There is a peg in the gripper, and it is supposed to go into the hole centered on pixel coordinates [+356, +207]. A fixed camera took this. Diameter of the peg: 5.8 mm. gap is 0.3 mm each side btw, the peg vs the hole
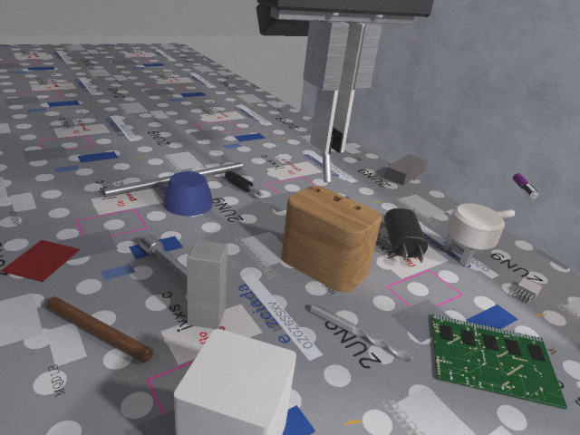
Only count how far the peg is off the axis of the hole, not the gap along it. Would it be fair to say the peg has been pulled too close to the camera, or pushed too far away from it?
pushed
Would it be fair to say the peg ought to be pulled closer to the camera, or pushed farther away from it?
pulled
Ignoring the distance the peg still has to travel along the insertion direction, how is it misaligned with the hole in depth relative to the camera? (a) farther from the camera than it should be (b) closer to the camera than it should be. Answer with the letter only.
a
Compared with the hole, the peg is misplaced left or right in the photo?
Left
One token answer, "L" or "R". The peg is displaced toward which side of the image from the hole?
L
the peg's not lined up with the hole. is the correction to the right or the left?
to the right
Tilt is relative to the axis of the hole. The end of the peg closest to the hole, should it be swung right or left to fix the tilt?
It should be swung left.
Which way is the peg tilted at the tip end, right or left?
Right
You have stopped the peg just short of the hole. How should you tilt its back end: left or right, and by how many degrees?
Right, 13°
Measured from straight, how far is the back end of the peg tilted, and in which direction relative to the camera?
30°, away from the camera
